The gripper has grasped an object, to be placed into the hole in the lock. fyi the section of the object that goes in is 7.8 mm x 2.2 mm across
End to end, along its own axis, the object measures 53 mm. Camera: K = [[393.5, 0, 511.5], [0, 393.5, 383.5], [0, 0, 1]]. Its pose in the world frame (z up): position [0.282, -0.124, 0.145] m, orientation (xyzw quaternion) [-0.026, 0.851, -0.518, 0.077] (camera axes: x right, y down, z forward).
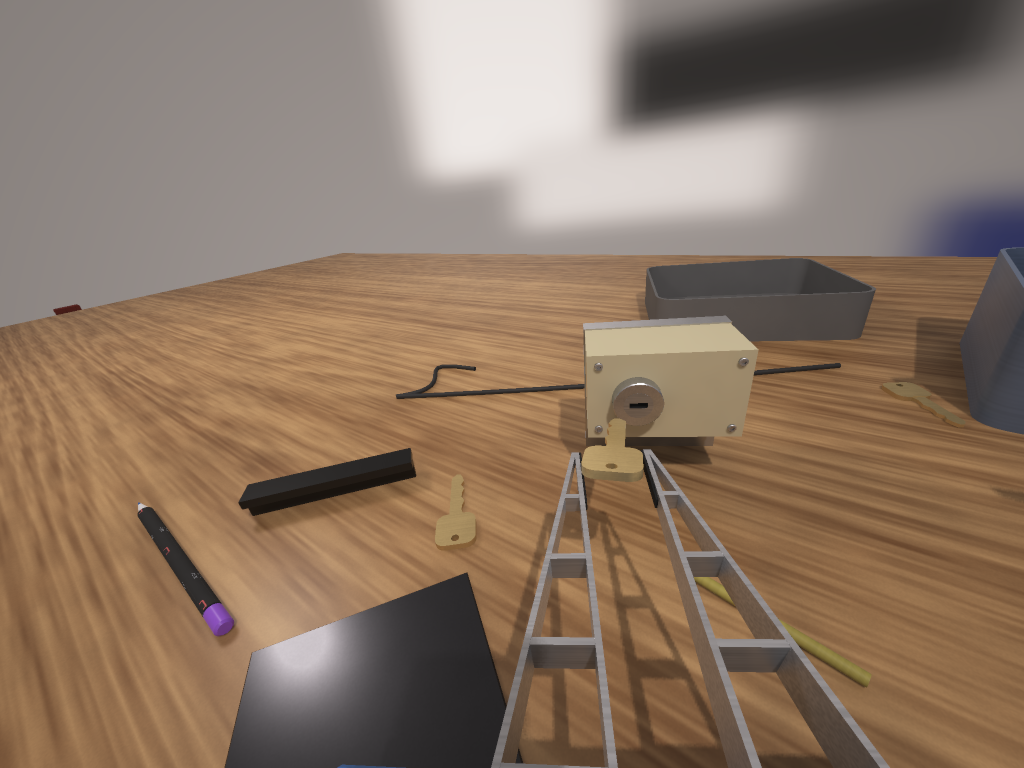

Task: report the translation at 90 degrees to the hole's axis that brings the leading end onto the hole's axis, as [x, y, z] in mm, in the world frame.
[-11.2, 0.2, -0.3]

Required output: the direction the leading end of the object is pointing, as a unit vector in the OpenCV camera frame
[0.28, -0.26, 0.92]

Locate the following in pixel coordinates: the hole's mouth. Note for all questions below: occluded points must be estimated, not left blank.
(638, 405)

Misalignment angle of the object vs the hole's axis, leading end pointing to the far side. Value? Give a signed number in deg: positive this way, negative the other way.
14

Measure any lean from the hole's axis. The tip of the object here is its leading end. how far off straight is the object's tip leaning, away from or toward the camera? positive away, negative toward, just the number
+14°

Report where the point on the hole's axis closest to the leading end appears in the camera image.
(642, 421)

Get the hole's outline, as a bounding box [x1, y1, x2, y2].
[629, 403, 647, 408]

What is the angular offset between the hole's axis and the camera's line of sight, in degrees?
32

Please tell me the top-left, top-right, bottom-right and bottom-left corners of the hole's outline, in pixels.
(629, 403), (647, 403), (647, 408), (629, 408)

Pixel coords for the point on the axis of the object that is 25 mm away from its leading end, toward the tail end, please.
(614, 442)

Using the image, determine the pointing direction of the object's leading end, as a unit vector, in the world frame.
[-0.14, -0.96, -0.22]

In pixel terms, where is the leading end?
(617, 420)

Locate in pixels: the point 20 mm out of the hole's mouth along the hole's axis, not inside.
(645, 429)

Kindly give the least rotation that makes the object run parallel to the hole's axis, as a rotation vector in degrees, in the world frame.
[-13, 0, 8]

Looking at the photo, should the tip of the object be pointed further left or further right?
It should be pointed further left.

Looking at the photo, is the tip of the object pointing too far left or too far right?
It's pointing too far right.

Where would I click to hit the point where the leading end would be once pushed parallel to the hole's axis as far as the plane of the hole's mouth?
(614, 405)

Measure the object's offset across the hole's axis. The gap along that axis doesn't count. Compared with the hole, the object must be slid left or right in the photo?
Right

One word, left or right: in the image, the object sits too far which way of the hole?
left

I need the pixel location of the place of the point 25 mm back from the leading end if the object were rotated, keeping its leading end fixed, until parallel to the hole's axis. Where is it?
(623, 455)
